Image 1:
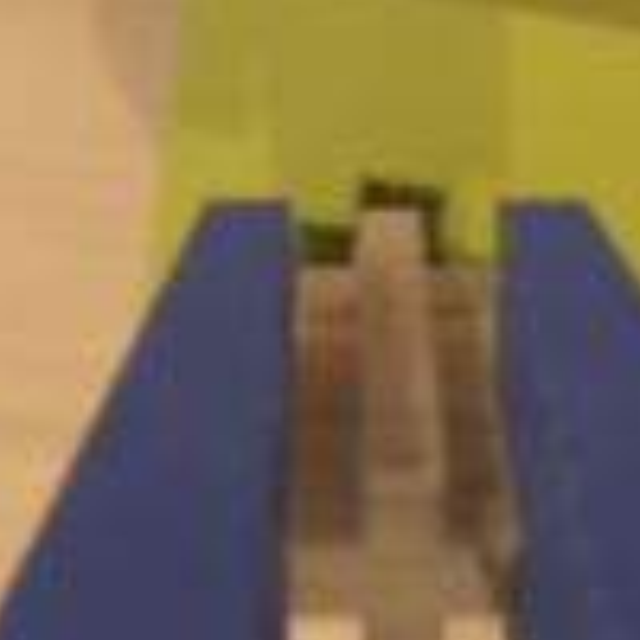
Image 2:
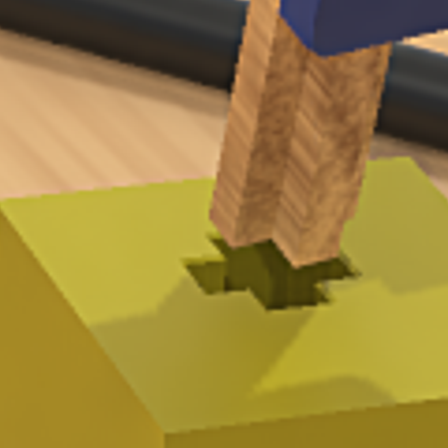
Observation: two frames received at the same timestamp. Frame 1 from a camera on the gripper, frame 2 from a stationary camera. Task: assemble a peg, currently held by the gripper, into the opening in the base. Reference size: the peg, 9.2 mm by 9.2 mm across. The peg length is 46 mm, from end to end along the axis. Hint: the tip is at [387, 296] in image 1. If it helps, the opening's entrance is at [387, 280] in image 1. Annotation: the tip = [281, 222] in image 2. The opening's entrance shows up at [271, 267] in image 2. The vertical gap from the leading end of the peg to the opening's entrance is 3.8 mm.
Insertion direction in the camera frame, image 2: [-0.11, 0.92, 0.39]
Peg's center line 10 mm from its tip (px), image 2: [305, 103]

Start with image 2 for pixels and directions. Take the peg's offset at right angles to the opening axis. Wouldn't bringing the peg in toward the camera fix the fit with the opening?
No

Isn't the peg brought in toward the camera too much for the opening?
Yes

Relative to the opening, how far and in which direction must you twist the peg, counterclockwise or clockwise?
Twist it 8.6° clockwise.

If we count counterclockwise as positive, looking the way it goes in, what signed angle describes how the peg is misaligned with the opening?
8.6°
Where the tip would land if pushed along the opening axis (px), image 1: [402, 283]

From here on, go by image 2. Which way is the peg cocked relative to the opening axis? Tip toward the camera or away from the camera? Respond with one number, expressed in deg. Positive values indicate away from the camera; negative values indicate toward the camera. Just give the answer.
12.9

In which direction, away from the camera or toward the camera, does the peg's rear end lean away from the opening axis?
Toward
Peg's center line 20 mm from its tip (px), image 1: [393, 401]

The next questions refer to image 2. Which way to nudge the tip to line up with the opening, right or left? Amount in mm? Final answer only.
0.4 mm left
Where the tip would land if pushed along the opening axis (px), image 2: [276, 273]
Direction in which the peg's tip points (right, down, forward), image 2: [-0.19, 0.79, 0.58]
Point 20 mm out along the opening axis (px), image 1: [297, 356]

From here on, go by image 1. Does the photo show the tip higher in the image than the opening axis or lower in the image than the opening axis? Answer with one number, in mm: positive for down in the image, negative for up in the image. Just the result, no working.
0.1

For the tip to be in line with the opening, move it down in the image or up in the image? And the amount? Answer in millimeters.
0.1 mm up
